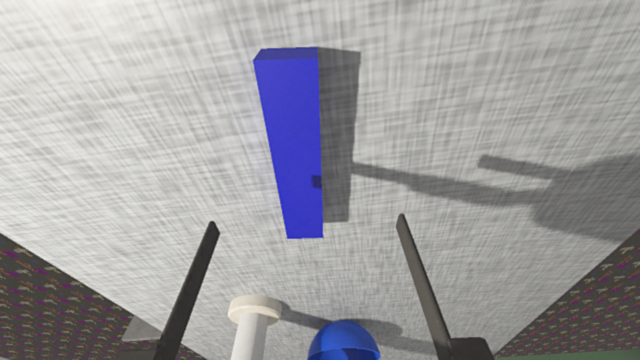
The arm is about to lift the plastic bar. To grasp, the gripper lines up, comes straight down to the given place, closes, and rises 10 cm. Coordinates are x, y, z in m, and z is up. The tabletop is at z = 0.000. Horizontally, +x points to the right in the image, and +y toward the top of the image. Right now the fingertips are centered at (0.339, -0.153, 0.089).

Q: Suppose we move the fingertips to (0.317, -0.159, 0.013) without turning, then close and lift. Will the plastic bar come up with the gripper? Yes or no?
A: Yes
